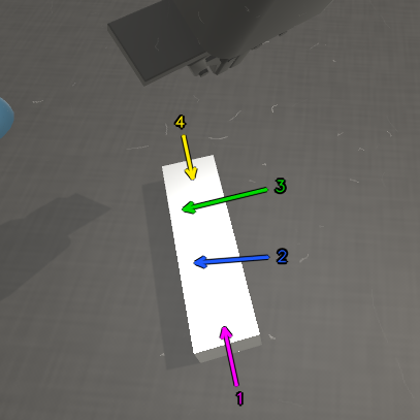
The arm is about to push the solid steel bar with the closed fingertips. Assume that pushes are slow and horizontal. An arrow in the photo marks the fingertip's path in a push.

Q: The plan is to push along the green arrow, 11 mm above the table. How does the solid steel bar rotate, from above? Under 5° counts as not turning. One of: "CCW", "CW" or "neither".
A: CCW
